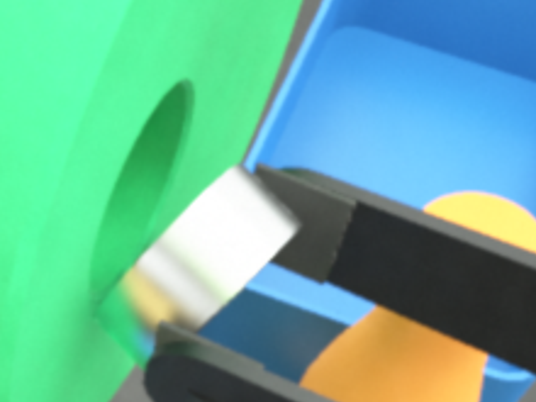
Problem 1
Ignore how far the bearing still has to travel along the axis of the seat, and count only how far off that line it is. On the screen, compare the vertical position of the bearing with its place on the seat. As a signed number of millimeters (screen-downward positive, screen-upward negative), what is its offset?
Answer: +5.7 mm
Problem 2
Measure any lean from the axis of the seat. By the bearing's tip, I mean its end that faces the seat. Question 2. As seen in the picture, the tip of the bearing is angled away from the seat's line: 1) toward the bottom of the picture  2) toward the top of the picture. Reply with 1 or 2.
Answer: 2
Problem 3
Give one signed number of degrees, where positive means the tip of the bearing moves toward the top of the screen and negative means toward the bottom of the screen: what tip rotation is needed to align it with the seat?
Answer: -20.6
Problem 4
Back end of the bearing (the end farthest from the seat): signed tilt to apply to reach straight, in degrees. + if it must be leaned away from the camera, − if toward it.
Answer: -7.7°
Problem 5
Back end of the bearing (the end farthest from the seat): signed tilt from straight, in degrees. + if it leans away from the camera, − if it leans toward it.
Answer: 7.7°
